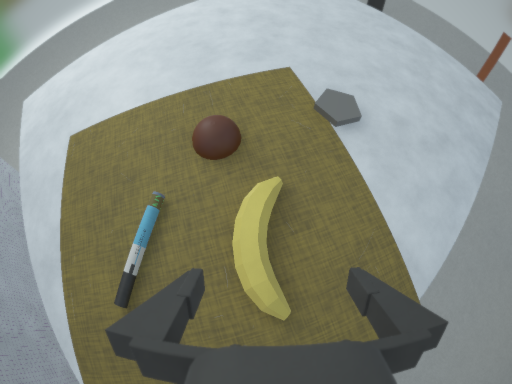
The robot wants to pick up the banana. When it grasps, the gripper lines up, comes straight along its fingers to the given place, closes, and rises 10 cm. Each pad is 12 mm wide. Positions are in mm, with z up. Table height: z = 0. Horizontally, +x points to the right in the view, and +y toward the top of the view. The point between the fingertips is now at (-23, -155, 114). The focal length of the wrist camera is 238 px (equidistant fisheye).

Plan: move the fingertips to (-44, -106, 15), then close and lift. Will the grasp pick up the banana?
Yes
